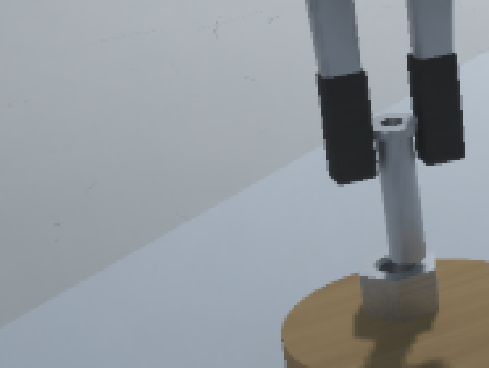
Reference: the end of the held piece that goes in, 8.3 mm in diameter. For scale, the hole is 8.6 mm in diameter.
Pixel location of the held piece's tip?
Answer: (408, 256)

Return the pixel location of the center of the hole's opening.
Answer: (397, 263)

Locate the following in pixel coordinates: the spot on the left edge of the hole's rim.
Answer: (378, 265)

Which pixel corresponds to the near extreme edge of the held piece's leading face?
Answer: (409, 264)

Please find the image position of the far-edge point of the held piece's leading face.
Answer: (407, 248)

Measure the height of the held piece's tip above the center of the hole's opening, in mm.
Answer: 2 mm

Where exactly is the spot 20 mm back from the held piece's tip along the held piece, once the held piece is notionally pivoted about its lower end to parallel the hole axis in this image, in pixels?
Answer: (399, 172)

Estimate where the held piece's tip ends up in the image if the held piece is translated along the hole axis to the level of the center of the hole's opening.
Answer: (409, 264)

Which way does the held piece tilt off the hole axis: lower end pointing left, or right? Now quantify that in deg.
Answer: right, 0.9 deg

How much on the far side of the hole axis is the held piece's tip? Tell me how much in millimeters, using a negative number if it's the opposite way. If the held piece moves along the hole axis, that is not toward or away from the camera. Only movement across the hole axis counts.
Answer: -1

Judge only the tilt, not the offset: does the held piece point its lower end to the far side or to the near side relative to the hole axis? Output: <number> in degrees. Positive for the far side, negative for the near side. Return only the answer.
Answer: 1.6

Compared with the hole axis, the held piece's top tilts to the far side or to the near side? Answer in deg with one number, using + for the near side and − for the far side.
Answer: 1.6

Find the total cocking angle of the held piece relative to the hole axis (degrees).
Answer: 1.8 deg
